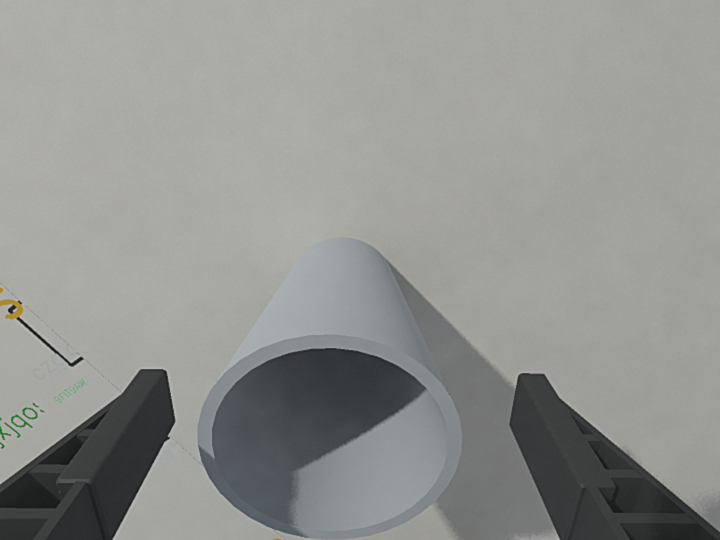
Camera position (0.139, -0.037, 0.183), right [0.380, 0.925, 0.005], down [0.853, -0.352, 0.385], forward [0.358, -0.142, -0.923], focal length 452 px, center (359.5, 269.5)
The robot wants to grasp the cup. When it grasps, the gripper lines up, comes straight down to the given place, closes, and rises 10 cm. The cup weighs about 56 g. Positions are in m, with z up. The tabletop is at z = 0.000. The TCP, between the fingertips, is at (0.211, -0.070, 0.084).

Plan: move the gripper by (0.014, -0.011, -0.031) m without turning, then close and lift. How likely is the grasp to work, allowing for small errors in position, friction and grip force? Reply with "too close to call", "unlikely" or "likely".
likely

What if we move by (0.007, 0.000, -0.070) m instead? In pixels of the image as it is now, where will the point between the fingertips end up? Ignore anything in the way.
(354, 303)

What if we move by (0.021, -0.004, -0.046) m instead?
(358, 364)
